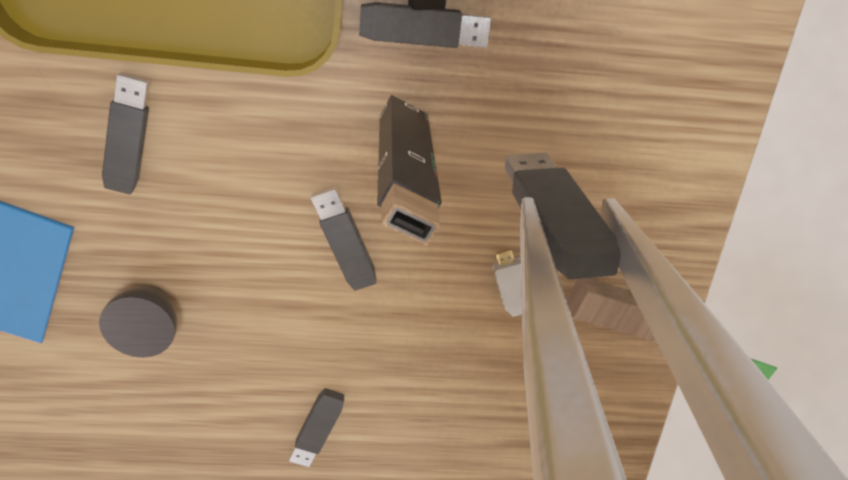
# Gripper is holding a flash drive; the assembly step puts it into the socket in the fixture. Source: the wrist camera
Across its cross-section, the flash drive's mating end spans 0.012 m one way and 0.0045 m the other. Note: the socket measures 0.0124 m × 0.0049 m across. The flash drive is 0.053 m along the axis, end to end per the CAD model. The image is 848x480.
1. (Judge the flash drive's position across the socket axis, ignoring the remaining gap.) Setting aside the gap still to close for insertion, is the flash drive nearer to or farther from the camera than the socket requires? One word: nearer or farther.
nearer
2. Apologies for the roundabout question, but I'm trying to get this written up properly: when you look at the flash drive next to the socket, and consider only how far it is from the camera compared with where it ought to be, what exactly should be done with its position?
Move it farther from the camera
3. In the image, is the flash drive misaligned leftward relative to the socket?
No
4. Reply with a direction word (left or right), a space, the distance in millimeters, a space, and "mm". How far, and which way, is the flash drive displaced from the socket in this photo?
right 36.8 mm
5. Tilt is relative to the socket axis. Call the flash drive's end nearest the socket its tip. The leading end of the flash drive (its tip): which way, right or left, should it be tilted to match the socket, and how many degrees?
Right, 5°
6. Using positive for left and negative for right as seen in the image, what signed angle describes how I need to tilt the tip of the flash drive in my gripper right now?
-5°
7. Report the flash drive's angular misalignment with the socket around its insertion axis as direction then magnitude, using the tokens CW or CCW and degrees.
CCW 29
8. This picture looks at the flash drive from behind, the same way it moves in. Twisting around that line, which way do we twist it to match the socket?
Clockwise.
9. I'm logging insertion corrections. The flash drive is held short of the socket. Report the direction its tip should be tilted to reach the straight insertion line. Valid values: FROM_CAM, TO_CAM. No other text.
FROM_CAM
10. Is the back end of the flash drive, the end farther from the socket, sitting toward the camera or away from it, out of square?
Away from it
